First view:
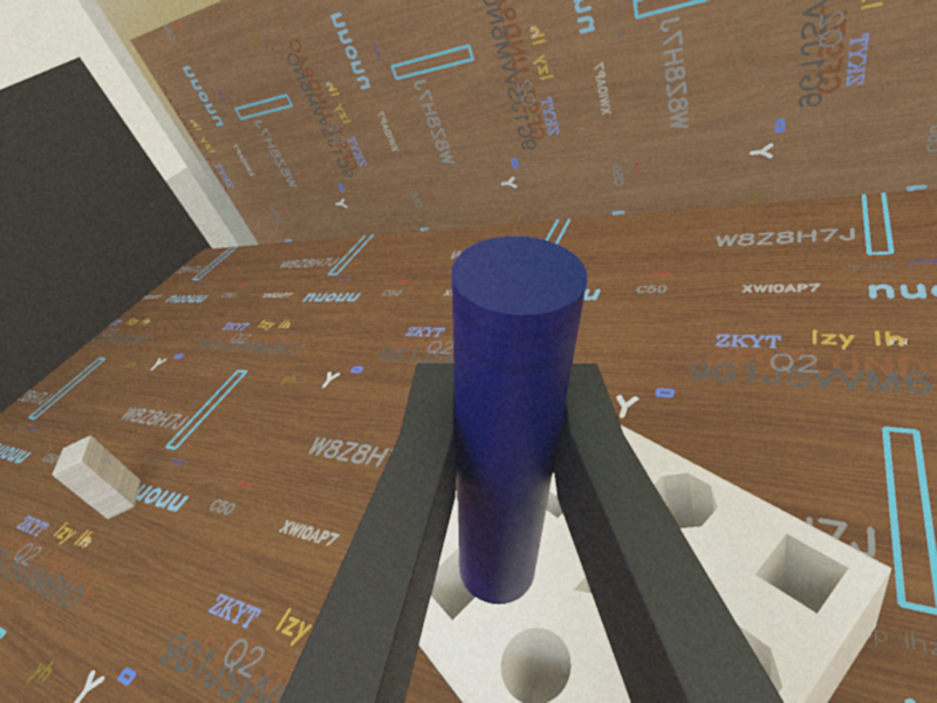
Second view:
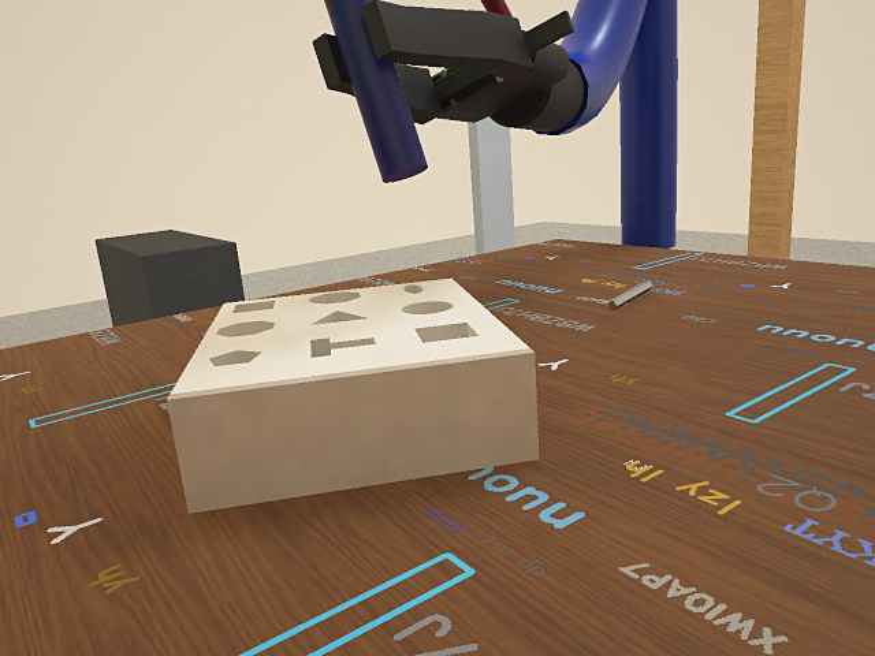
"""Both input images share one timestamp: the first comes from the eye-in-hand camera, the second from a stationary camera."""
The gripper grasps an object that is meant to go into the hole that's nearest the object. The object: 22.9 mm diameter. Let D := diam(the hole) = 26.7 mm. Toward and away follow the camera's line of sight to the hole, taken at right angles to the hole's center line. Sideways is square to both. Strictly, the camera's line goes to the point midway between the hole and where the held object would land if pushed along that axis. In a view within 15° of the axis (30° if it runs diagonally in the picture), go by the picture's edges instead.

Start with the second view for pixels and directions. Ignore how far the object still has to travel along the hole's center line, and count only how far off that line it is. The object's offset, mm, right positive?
-5.2 mm
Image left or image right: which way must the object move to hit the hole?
Image right
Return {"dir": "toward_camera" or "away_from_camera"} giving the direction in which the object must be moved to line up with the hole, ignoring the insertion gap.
{"dir": "toward_camera"}
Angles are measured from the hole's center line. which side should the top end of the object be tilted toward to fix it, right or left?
right
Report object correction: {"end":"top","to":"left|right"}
{"end":"top","to":"right"}
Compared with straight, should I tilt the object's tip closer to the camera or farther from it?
Farther from the camera.
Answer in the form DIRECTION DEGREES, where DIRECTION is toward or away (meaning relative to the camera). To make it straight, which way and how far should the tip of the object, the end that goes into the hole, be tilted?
away 13
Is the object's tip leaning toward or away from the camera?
It's leaning toward the camera.
